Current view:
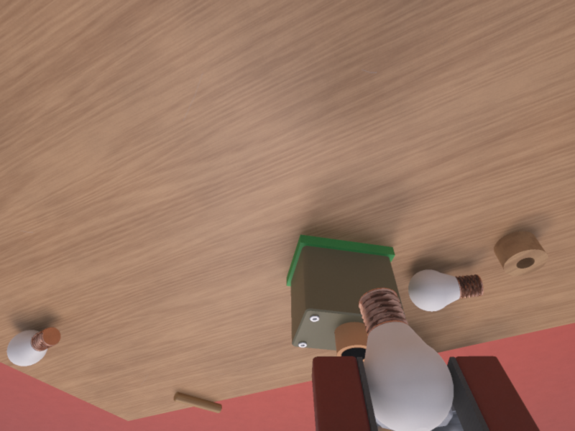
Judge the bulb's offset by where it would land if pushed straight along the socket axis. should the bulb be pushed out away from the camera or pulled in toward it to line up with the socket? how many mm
pushed out away from the camera, 69 mm

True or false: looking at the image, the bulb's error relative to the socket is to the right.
True

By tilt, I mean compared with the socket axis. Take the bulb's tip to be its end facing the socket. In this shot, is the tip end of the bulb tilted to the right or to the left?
It's tilted to the left.
